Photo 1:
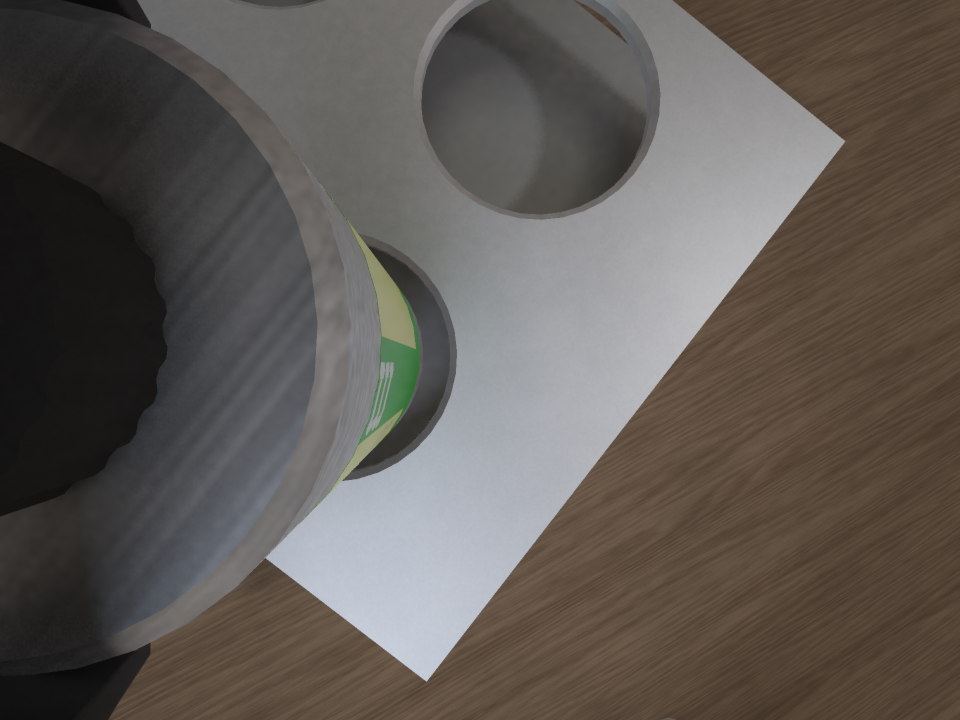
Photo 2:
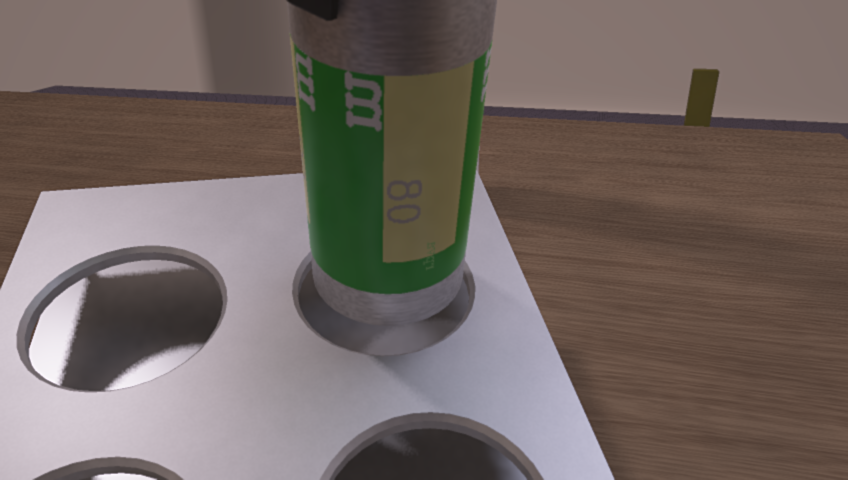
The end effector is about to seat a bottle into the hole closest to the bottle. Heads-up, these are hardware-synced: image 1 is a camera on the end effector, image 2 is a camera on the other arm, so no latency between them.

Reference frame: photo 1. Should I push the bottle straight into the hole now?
Yes. It's lined up and straight, so push it straight in.
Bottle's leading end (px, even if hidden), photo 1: (318, 355)
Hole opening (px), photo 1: (331, 355)
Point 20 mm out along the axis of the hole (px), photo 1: (312, 354)
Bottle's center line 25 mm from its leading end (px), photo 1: (291, 353)
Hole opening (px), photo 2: (384, 283)
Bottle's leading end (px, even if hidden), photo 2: (388, 273)
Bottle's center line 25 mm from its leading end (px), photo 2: (389, 215)
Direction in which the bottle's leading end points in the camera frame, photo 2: [-0.05, 0.75, 0.66]
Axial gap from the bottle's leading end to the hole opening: 6.2 mm
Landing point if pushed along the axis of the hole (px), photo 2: (388, 286)
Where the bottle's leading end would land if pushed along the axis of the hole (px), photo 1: (324, 355)
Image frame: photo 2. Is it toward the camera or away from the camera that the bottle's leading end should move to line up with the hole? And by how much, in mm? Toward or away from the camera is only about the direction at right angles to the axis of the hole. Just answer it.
1.2 mm away
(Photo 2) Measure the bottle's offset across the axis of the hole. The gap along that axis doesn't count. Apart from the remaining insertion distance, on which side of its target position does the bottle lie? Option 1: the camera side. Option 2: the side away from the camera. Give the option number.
1
